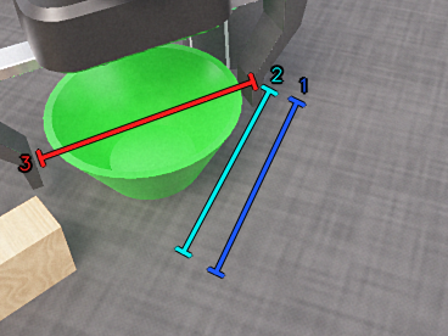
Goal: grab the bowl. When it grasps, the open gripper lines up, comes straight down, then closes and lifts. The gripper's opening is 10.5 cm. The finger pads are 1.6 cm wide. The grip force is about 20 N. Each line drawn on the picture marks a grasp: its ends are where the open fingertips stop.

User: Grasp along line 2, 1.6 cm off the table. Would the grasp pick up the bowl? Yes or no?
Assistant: No
